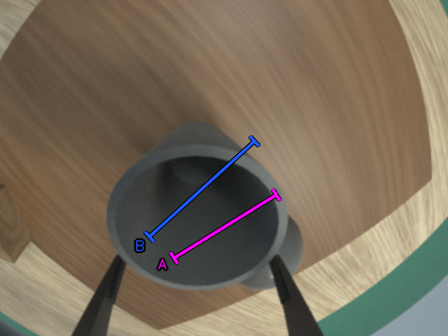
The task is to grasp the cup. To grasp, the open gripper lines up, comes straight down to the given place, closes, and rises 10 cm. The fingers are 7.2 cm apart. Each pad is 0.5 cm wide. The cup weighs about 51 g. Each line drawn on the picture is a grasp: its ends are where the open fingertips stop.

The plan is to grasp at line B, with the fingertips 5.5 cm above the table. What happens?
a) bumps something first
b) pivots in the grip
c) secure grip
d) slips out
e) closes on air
c
